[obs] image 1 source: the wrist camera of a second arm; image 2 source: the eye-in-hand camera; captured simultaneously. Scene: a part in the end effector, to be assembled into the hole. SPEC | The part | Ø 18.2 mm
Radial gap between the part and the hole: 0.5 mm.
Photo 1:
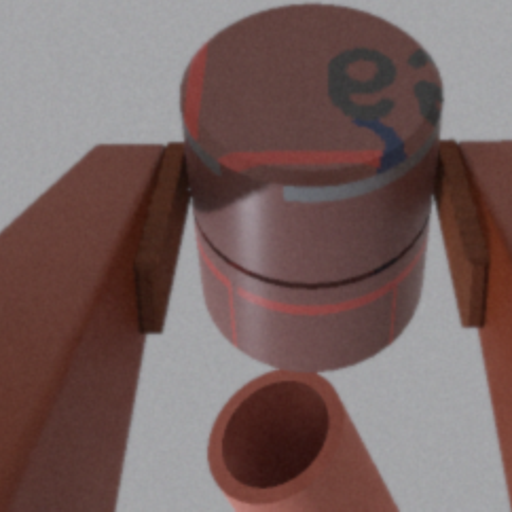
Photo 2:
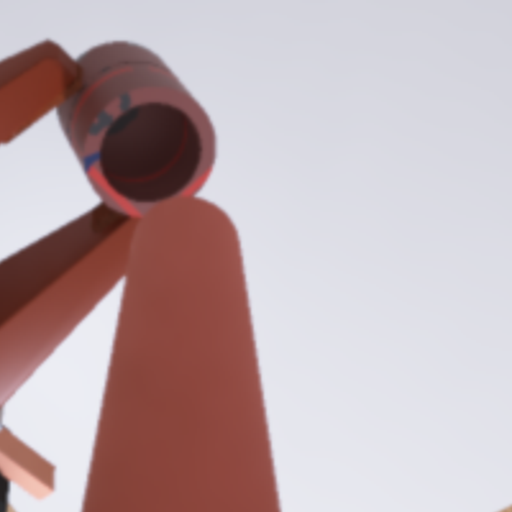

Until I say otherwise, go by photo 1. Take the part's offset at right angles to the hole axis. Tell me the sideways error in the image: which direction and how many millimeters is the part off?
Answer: Left, 5.0 mm

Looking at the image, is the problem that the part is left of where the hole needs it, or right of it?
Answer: It's left of it.

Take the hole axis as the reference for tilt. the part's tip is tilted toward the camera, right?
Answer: no

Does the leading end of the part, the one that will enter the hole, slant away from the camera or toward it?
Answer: away

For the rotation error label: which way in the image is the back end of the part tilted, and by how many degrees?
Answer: Right, 18°

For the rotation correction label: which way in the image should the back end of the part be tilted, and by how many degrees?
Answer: Left, 18°

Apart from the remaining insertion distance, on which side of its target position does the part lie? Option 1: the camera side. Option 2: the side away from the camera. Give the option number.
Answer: 1

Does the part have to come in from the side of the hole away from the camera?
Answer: No
